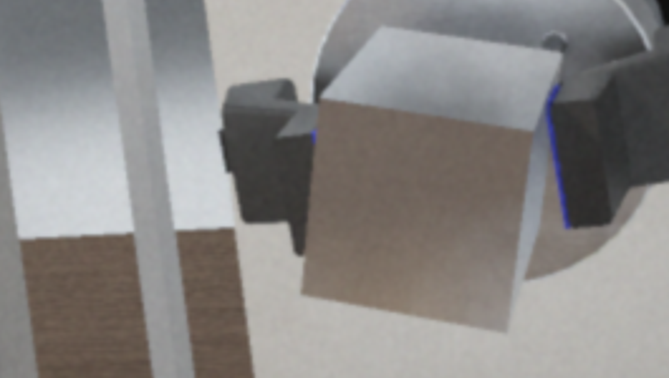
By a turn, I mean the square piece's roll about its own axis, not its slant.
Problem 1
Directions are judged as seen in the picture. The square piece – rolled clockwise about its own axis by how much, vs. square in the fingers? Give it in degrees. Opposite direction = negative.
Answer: 17

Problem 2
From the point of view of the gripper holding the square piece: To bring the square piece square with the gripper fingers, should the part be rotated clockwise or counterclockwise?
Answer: clockwise

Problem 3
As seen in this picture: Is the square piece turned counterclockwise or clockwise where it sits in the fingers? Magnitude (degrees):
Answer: 17° clockwise

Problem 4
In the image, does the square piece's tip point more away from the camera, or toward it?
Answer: toward
